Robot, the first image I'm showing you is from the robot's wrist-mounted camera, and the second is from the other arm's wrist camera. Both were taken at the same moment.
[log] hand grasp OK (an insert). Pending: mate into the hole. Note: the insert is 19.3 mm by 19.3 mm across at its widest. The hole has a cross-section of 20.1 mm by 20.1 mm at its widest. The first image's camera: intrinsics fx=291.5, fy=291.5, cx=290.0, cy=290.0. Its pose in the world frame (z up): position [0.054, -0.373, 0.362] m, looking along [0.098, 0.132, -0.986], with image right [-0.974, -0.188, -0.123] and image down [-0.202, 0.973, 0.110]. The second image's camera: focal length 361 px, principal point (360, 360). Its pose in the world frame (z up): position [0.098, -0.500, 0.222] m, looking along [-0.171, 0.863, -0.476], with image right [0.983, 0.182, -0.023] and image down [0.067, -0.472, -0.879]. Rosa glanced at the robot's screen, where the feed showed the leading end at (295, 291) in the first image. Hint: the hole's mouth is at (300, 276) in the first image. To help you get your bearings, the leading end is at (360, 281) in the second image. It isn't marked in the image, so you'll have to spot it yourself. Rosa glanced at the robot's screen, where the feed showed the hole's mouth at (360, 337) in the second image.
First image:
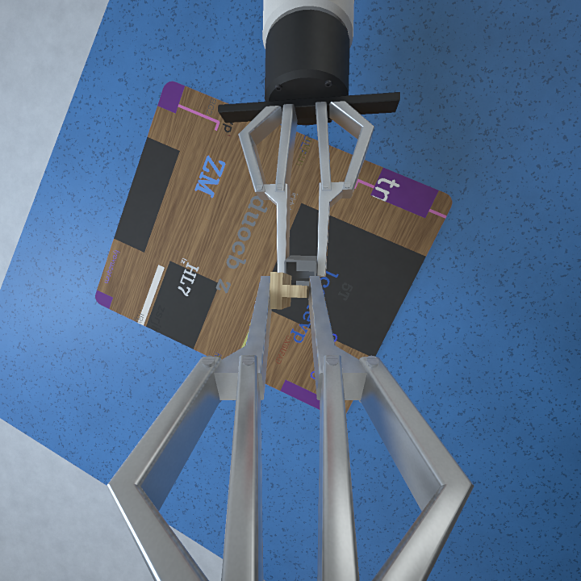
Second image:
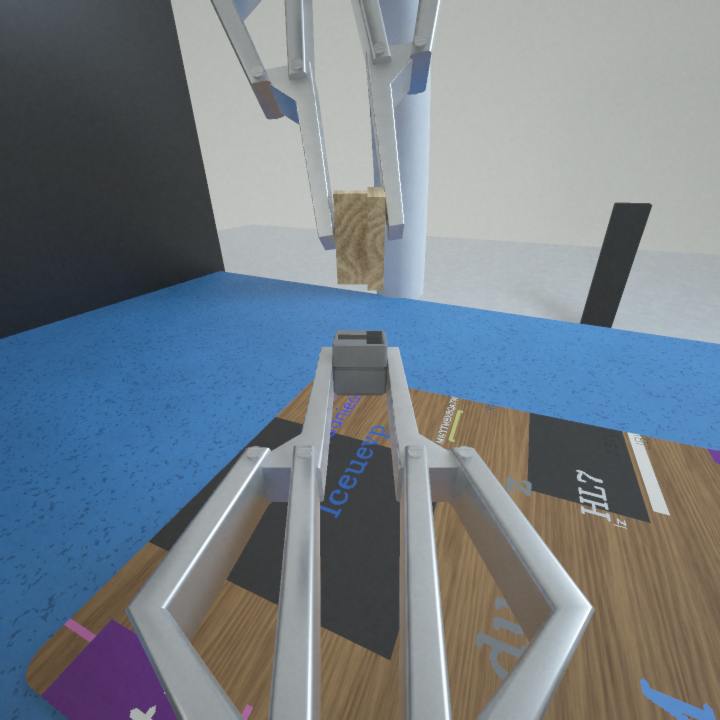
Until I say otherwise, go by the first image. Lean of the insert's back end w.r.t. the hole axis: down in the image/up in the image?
up

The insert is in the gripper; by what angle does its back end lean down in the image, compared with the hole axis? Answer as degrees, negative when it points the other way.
-15

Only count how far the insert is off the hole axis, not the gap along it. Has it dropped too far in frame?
Yes

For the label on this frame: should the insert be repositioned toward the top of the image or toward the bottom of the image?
Top
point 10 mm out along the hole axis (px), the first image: (298, 278)
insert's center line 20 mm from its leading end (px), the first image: (292, 291)
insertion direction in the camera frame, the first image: [0.15, -0.25, 0.96]
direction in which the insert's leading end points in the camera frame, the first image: [0.13, 0.00, 0.99]
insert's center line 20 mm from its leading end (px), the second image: (359, 234)
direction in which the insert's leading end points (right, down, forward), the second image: [0.01, 0.82, 0.57]
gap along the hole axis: 24 mm
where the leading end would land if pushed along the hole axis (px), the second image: (360, 333)
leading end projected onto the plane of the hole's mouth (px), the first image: (300, 282)
